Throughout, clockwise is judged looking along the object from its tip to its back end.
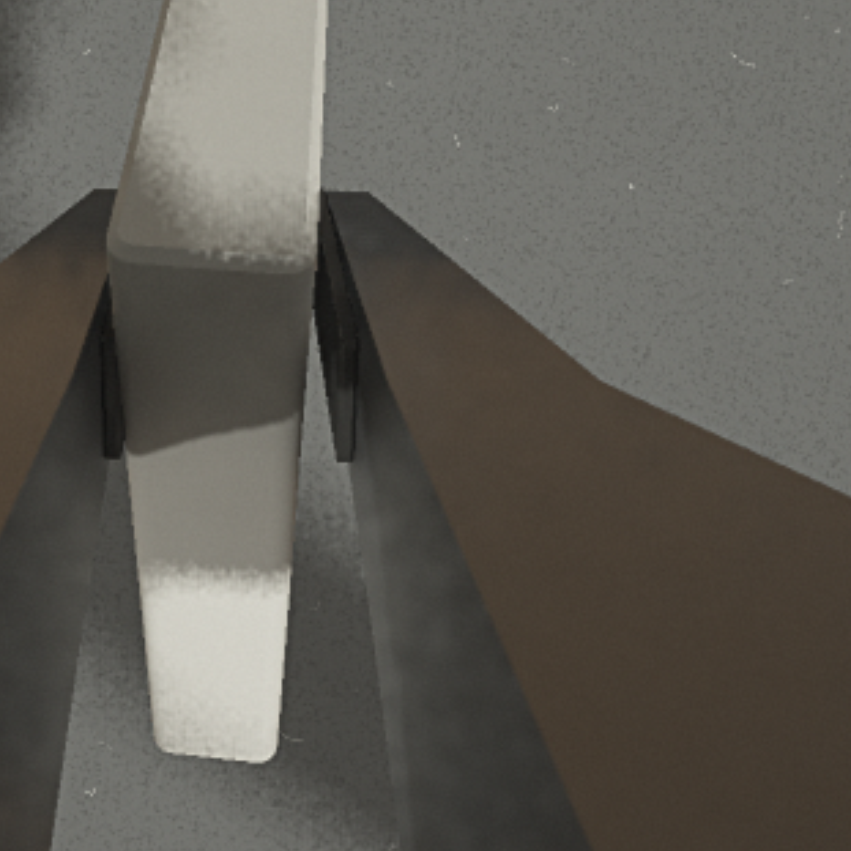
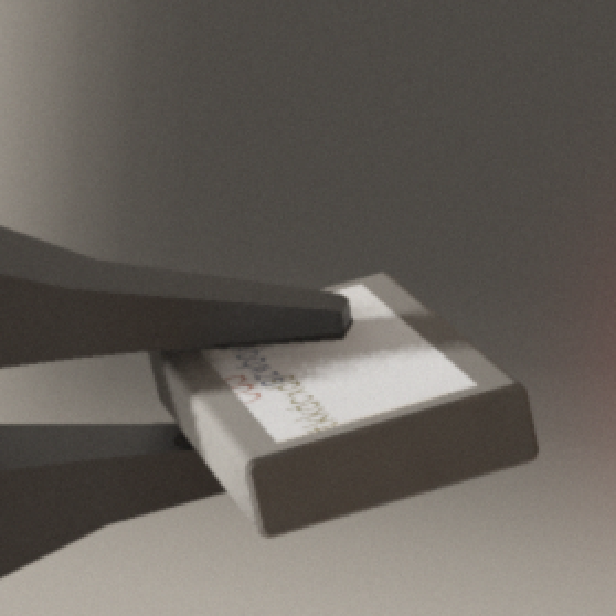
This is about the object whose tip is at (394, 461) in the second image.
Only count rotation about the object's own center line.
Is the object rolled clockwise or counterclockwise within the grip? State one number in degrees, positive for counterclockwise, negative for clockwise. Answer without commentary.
5
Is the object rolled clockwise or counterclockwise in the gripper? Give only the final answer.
counterclockwise
